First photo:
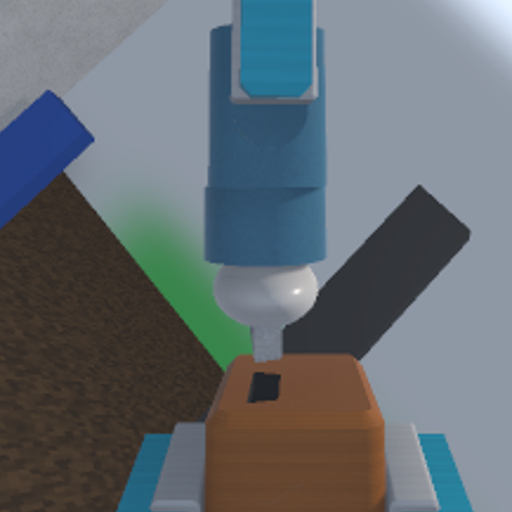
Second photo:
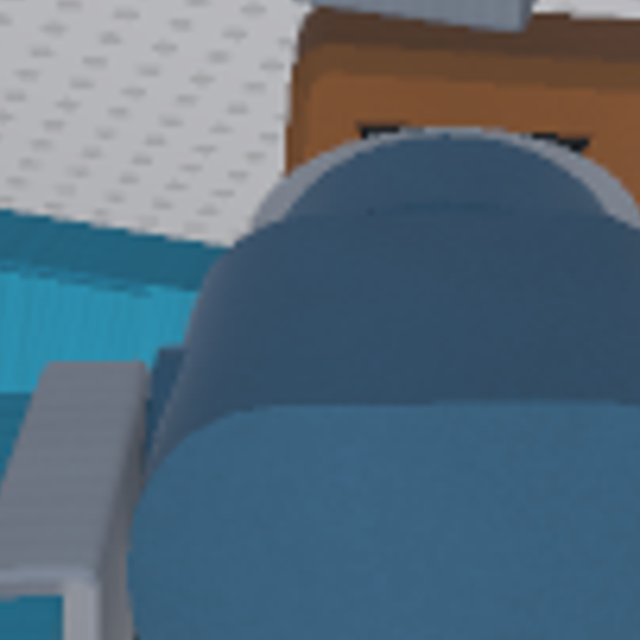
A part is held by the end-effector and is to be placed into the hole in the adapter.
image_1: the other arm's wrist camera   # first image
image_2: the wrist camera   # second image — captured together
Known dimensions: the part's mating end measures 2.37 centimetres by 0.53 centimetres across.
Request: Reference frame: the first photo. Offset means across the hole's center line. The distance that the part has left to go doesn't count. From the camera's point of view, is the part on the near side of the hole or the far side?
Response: The near side.
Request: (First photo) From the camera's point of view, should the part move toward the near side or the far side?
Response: Toward the far side.
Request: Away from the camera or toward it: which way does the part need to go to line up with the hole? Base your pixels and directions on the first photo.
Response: away
